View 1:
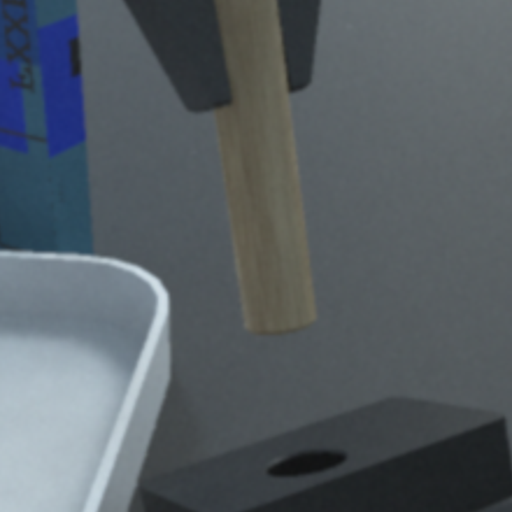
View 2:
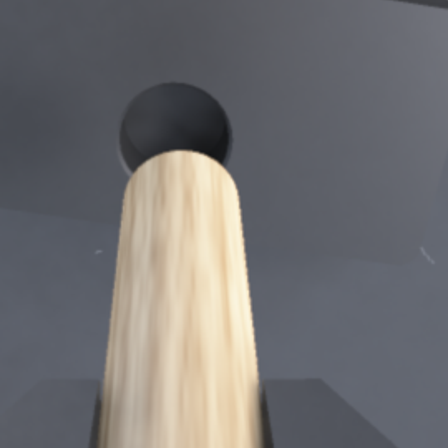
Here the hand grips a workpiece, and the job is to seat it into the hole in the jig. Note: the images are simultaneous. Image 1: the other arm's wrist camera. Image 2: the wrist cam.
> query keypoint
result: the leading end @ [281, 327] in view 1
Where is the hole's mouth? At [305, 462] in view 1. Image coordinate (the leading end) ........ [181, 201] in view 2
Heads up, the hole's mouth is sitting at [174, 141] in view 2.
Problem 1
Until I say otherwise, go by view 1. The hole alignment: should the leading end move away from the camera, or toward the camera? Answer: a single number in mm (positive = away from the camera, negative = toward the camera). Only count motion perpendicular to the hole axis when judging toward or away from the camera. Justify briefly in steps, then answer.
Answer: View 1: leading end at [281, 327], hole at [305, 462]
View 2: leading end at [181, 201], hole at [174, 141]
Let g be the gap along the axis, d the offset away from view 1's camera, and s the offset to the right in view 1
s ≈ 0.5 mm
In view 1 it looks 25.9 mm out along the axis: 0.96 g + 0.28 d = 25.9
In view 2 it looks 7.0 mm out along the axis: 0.28 g - 0.77 d + 0.57 s = 7.0
Solving: g = 26.7 mm, d = 1.0 mm
So: -1.0

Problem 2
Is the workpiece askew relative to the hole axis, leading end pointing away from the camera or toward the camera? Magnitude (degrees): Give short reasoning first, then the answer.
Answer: If it were straight, the workpiece would be seen about 80° from end-on
It's seen about 76° from end-on
Its back end leans 80 - 76 = 4° toward the camera, so its leading end points away from the camera
So: away, 4°

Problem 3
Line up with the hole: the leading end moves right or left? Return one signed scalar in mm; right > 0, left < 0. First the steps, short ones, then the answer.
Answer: Leading end at [281, 327], hole at [305, 462]
Gap along the axis ≈ 26.7 mm
Pushed straight in, it lands at [307, 460]
Its miss has a component of 2.5 px right
Scale that way ≈ 5.25 px/mm
Offset = 2.5 / 5.25 = 0.5 mm
So: -0.5

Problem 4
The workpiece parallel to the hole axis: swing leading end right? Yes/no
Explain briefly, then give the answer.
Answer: Leading end at [281, 327]
50 mm back along its center line: [244, 53]
If it were straight, that would be at [228, 57]
The difference has a component of 16.6 px right
At about 5.7 px/mm, that's 16.6 / 5.7 = 2.9 mm
Its back end leans asin(2.9 / 50) = 3° that way, so its leading end points left
So: yes
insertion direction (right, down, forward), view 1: [0.22, 0.96, 0.19]
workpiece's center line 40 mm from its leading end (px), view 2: [181, 400]
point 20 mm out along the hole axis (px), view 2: [173, 186]
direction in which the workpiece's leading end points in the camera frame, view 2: [0.00, -0.54, 0.84]
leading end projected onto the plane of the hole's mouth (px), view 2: [180, 138]
